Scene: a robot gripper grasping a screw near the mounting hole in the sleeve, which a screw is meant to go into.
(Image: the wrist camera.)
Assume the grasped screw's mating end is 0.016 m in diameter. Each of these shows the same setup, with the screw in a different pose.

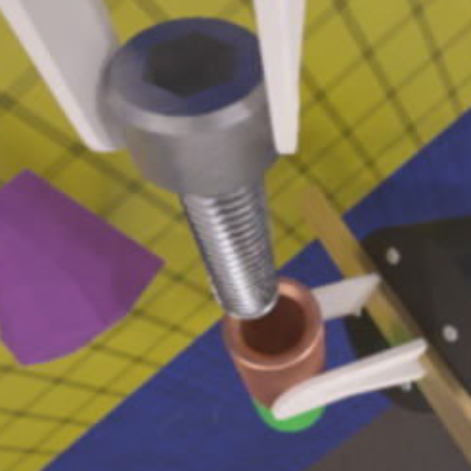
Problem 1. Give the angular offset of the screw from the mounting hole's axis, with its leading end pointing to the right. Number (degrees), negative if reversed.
-2
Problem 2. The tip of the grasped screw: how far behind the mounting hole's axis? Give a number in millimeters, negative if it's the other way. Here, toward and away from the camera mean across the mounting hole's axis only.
+7
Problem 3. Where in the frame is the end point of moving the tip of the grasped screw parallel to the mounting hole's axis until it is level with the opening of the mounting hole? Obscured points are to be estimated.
[250, 299]
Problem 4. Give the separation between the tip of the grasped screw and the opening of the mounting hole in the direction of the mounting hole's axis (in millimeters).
4

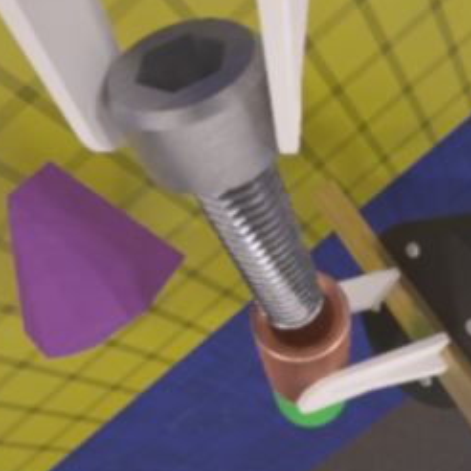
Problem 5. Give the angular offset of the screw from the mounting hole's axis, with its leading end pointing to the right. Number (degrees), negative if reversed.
+8
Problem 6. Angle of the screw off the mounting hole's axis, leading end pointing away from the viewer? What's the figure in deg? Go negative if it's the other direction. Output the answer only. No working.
-5
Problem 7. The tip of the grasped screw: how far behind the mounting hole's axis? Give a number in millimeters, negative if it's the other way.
+2
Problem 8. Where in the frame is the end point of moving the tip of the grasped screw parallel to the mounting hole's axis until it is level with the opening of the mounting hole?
[293, 307]
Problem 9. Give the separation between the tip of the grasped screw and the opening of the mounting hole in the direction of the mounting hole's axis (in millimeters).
3
